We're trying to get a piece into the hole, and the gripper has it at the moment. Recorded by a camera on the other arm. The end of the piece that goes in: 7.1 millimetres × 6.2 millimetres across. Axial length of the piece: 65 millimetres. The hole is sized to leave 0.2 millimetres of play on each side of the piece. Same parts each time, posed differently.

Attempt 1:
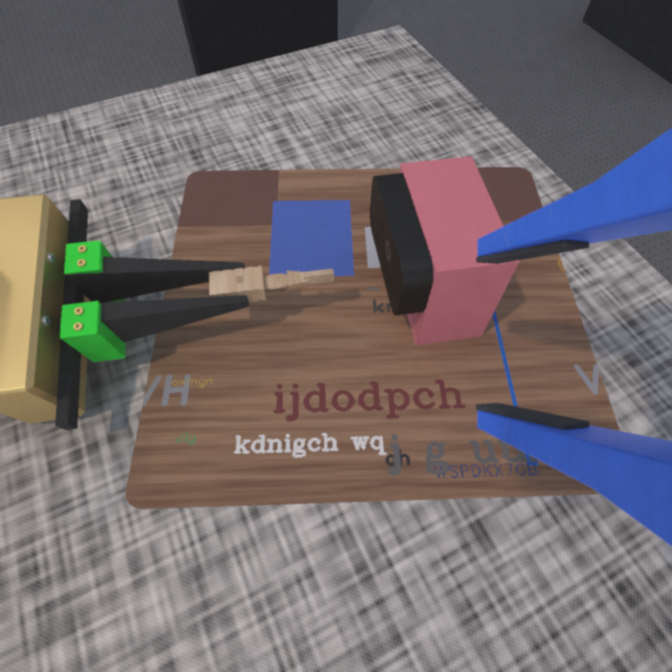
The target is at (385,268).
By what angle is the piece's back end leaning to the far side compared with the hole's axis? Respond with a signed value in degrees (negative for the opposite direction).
0
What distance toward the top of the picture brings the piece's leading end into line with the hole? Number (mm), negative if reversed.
0.0
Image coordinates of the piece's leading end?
(333,274)

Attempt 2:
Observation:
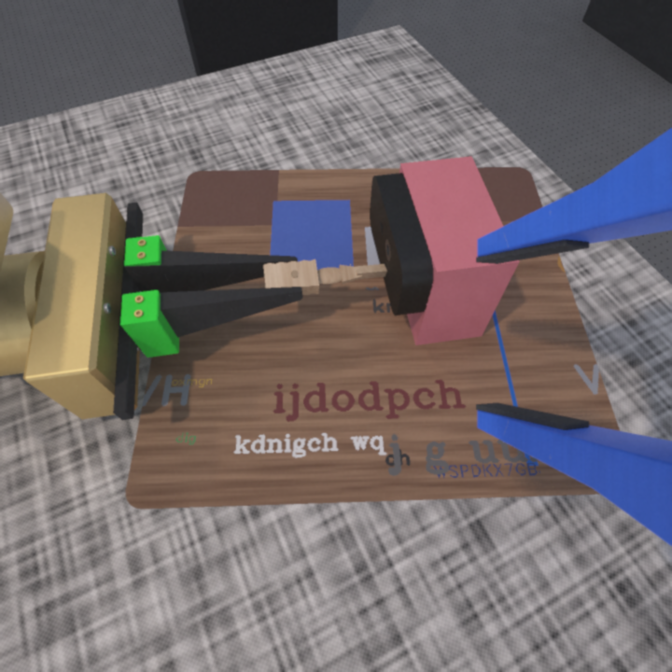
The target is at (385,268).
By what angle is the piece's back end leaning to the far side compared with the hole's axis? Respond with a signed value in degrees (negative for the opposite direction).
-2
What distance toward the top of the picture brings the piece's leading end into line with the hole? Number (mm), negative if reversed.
1.3
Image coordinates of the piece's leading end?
(385,270)

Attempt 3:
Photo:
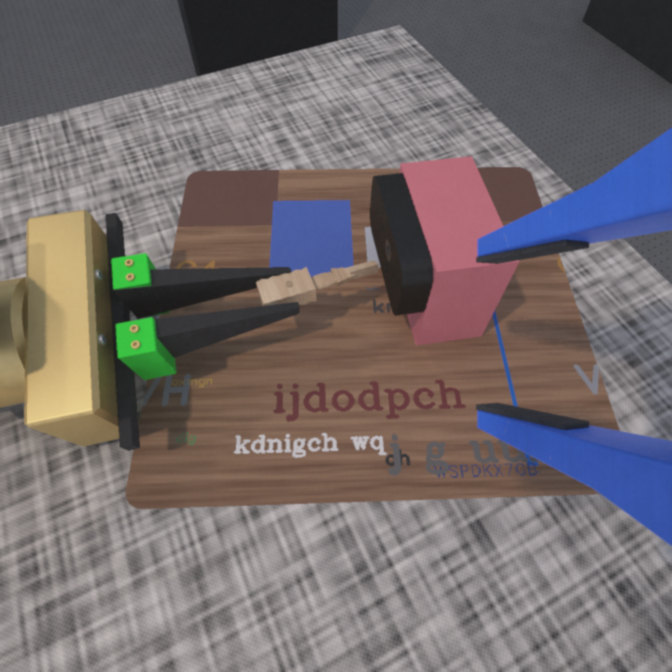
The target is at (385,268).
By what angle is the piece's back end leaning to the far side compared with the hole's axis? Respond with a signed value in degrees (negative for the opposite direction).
-7
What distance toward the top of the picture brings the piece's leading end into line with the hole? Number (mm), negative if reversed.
-2.0
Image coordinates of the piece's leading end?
(376,265)

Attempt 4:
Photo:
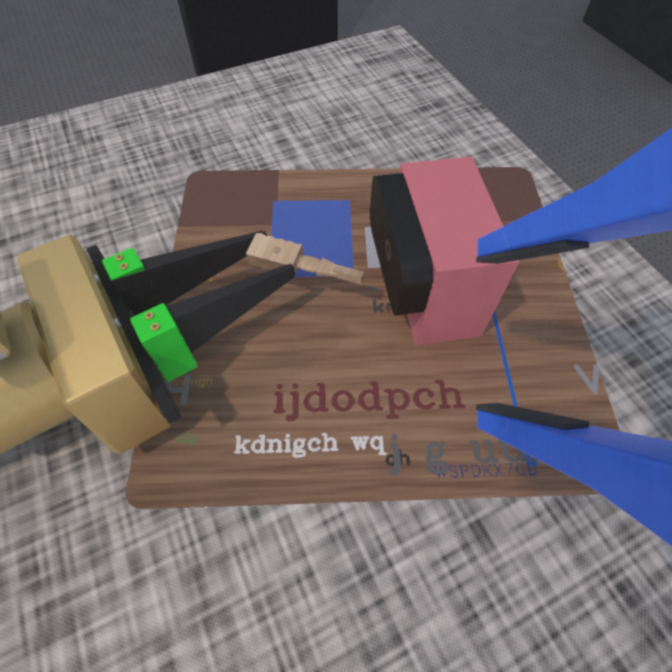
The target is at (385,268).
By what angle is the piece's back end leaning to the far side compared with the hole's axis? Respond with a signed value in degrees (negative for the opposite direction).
18
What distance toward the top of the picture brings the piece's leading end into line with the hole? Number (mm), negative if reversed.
3.8
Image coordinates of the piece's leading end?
(362,277)

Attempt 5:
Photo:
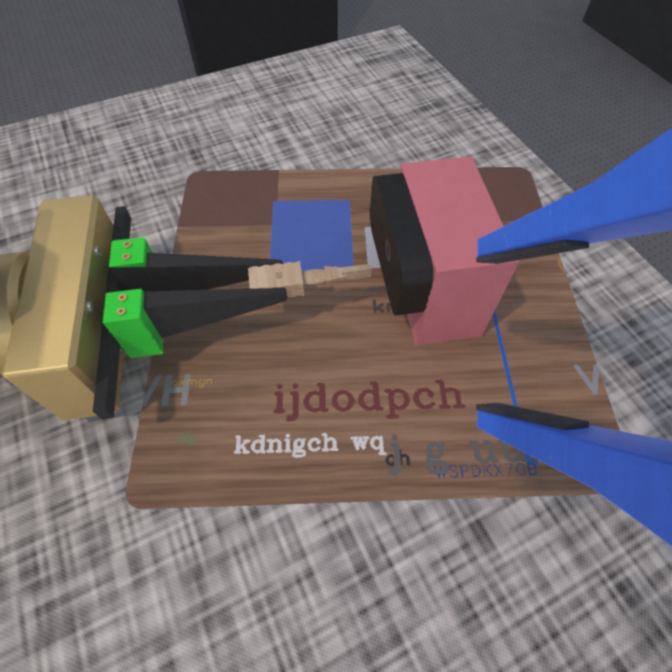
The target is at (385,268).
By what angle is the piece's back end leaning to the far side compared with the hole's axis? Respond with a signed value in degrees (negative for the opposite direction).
0
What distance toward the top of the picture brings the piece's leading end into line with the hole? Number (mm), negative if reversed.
0.0
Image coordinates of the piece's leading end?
(370,269)

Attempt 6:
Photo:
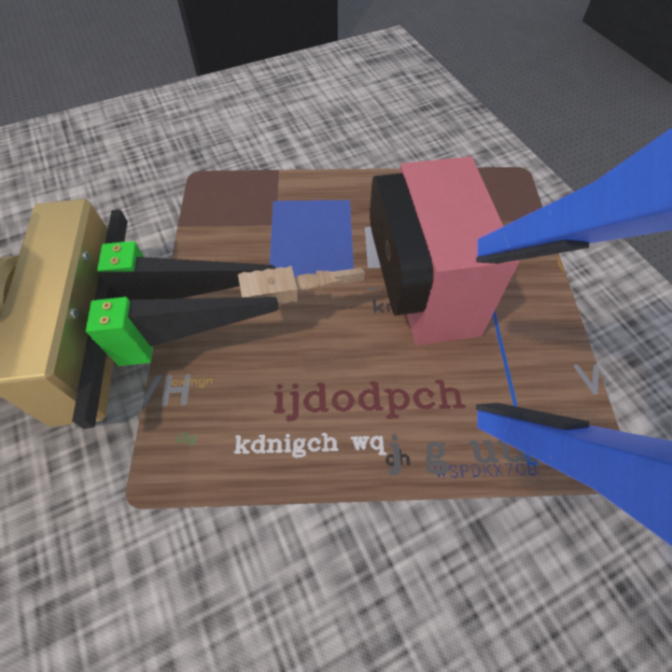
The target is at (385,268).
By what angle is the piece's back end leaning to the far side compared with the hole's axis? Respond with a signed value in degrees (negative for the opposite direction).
-6
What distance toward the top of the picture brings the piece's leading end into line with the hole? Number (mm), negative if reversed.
1.4
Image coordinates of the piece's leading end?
(363,273)

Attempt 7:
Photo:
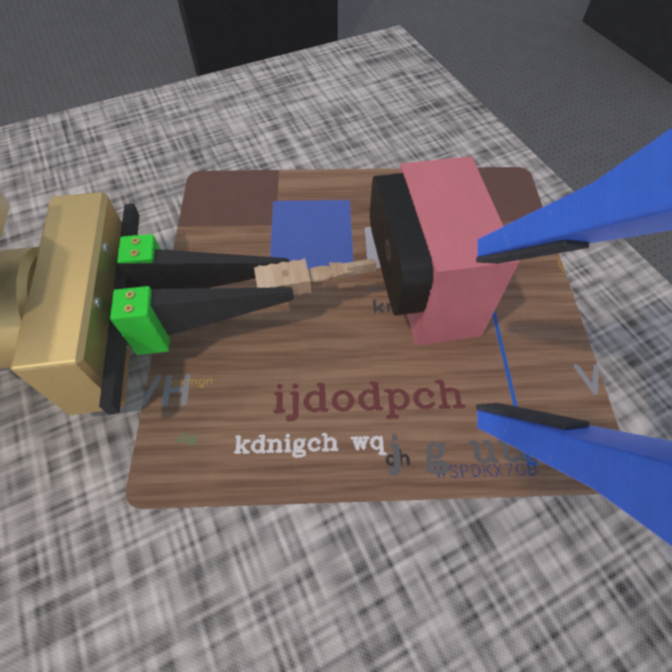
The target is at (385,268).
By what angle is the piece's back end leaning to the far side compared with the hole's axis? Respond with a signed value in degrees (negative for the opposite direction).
-2
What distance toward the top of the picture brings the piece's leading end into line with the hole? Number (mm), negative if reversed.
-2.8
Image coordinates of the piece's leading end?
(375,264)

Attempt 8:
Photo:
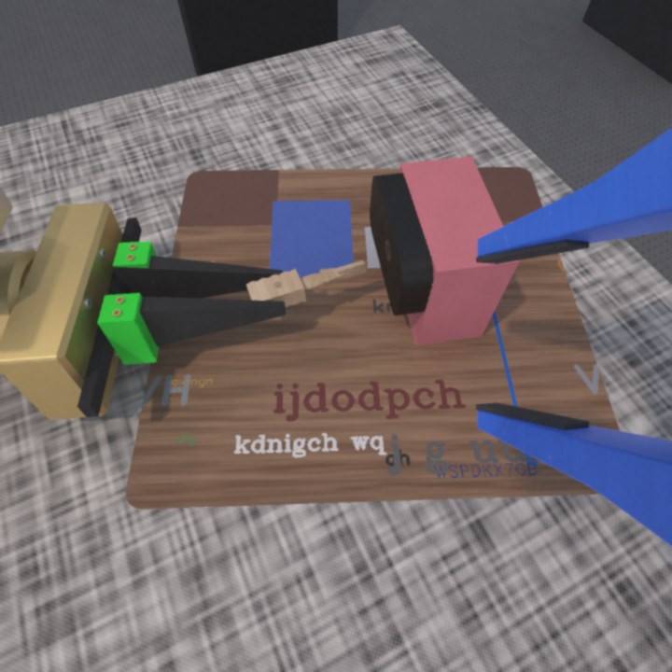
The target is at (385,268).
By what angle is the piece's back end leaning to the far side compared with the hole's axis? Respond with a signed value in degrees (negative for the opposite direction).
-7
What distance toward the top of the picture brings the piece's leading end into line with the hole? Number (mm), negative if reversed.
-3.0
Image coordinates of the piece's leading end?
(364,265)
